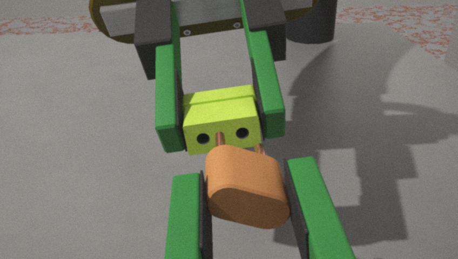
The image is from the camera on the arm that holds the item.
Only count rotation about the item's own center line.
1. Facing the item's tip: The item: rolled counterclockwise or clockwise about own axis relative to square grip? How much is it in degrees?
Counterclockwise, 28°
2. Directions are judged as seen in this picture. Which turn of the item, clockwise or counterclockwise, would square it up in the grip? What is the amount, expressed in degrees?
Counterclockwise, 28°
